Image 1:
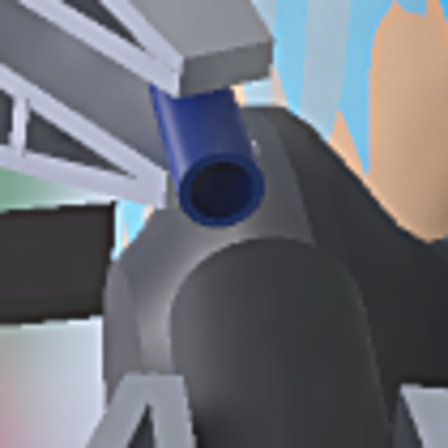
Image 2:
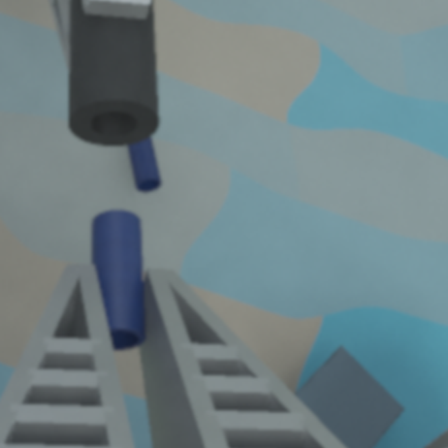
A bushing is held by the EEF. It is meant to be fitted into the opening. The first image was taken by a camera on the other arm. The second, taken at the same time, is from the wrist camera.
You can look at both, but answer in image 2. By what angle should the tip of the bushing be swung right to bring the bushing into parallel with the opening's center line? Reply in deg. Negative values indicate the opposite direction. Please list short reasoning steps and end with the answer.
Tip at (116, 222)
10 mm back along its center line: (117, 287)
If it were straight, that would be at (117, 291)
The difference has a component of 0.0 px right
At about 7.43 px/mm, that's 0.0 / 7.43 = 0.0 mm
Its back end leans asin(0.0 / 10) = 0° that way
Final answer: 0
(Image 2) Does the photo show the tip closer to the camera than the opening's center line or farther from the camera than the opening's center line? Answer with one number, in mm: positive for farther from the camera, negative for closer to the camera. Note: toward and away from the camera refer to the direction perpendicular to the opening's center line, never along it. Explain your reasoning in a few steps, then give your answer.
Image 2: tip at (116, 222), opening at (113, 124)
Image 1: tip at (221, 190), opening at (266, 321)
Let g be the gap along the axis, d the offset away from image 2's camera, and s the offset to the right in image 2
s ≈ 0.1 mm
In image 2 it looks 13.9 mm out along the axis: 0.86 g + 0.51 d = 13.9
In image 1 it looks -2.2 mm across the axis (right is positive): 0.91 d - 0.41 s = -2.2
Solving: g = 17.6 mm, d = -2.4 mm
Final answer: -2.4
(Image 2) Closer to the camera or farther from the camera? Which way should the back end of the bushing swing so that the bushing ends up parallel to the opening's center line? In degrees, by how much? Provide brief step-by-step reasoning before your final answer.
Tip at (116, 222)
10 mm back along its center line: (117, 287)
If it were straight, that would be at (117, 291)
The difference has a component of 3.0 px closer to the camera
At about 2.77 px/mm, that's 3.0 / 2.77 = 1.1 mm
Its back end leans asin(1.1 / 10) = 6° that way, so its tip points farther from the camera
Final answer: 6 deg farther
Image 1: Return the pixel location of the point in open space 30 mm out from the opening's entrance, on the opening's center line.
(239, 121)
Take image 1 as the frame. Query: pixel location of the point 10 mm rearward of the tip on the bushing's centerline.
(202, 127)
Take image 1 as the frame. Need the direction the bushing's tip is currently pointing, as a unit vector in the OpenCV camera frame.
[0.17, 0.40, -0.90]
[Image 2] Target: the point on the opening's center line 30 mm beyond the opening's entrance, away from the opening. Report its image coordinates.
(117, 315)
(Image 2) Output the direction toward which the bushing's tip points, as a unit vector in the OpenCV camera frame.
[-0.01, -0.75, 0.66]
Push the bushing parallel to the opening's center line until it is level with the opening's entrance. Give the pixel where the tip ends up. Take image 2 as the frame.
(114, 116)
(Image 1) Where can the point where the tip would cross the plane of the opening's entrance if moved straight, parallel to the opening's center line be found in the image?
(235, 315)
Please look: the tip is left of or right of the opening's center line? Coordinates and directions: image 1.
left
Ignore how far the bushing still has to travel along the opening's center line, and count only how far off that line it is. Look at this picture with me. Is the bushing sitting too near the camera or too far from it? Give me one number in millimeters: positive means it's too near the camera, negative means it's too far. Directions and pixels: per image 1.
+0.8 mm
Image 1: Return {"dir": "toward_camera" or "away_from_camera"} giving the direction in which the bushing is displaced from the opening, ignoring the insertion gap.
{"dir": "toward_camera"}
